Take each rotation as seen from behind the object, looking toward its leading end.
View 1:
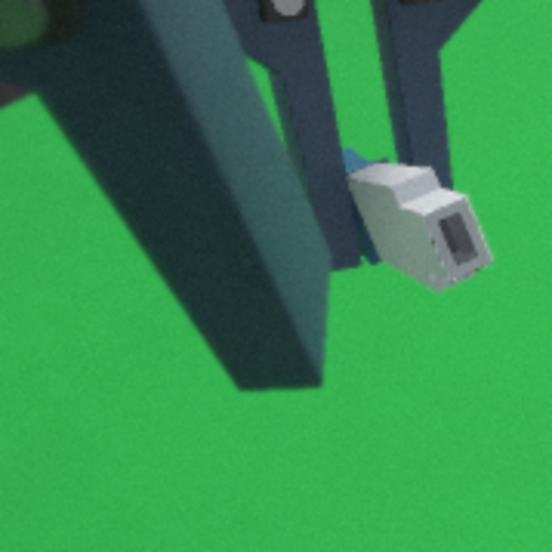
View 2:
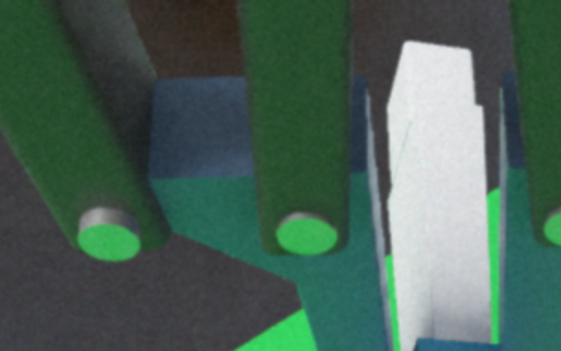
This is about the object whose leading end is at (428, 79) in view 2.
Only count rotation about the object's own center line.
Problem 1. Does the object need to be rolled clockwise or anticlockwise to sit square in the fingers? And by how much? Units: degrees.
14° anticlockwise

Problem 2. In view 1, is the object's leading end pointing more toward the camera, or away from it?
Toward

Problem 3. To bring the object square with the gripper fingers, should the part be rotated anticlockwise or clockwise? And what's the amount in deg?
14° anticlockwise

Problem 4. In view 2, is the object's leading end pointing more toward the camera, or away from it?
Away
